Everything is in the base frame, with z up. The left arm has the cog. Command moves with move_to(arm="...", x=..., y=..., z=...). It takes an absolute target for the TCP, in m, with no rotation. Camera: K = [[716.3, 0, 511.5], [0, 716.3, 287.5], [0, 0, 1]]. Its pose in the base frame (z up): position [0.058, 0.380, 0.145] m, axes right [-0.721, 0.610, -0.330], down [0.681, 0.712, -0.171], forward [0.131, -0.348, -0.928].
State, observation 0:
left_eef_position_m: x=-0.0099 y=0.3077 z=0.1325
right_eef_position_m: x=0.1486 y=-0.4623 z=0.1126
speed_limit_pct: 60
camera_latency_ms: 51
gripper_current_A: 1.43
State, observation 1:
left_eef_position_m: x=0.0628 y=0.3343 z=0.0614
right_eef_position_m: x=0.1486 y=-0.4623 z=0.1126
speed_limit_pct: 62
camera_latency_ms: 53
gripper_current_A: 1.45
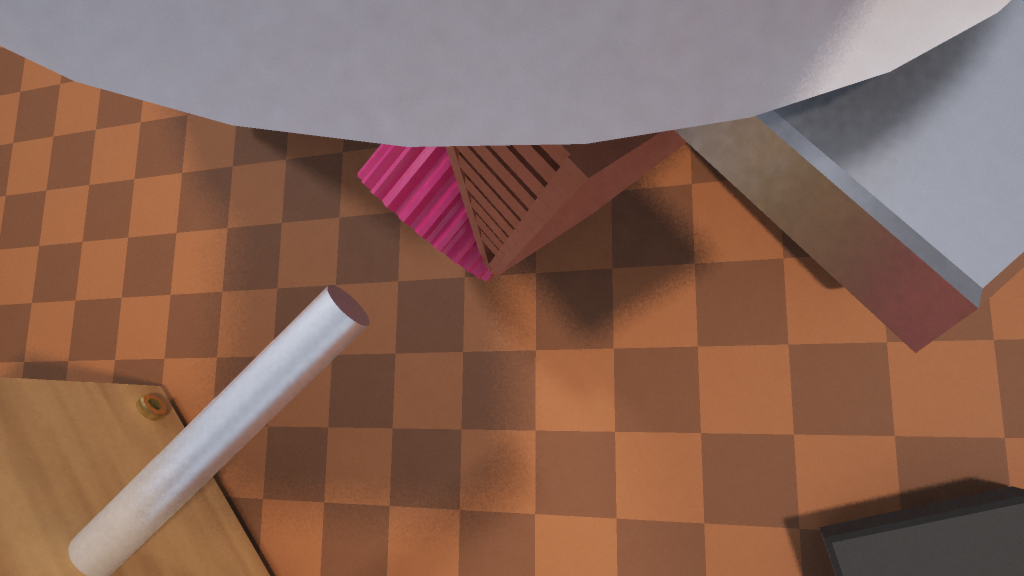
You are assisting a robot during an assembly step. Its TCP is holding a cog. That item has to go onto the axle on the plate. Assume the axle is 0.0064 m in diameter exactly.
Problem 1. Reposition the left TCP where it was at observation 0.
move_to(arm="left", x=-0.0099, y=0.3077, z=0.1325)
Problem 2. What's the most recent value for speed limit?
62%
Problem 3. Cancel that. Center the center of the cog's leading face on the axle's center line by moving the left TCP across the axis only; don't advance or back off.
move_to(arm="left", x=0.0628, y=0.3407, z=0.0724)
